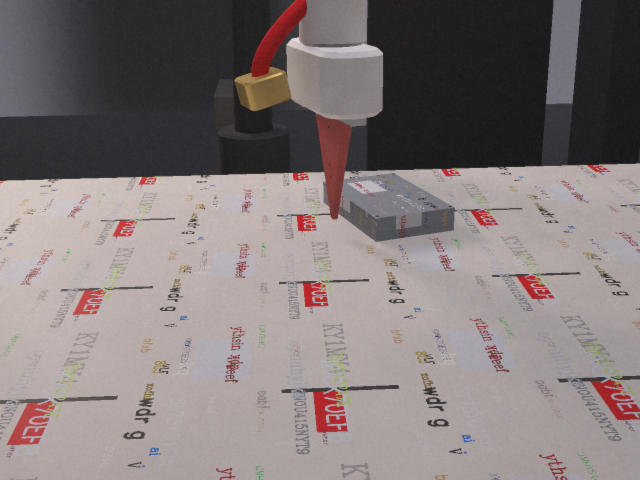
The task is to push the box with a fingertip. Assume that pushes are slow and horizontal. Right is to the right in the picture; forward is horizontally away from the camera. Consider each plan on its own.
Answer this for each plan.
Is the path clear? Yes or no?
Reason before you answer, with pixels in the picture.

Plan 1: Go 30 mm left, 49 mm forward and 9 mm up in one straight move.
Path of the gripper's tip: [334, 218] to [301, 193]
Height above the table: 14 mm to 23 mm
Nothing is in the way.
Answer: Yes

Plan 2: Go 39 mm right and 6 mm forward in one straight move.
Path of the gripper's tip: [334, 218] to [377, 216]
Height above the table: 14 mm to 14 mm
After 25 mm, a finger hits the box at [361, 207].
Answer: No

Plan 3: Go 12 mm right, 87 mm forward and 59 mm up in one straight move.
Path of the gripper's tip: [334, 218] to [344, 131]
Height above the table: 14 mm to 74 mm
Nothing is in the way.
Answer: Yes

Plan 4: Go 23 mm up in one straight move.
Path of the gripper's tip: [334, 218] to [334, 194]
Height above the table: 14 mm to 37 mm
Nothing is in the way.
Answer: Yes
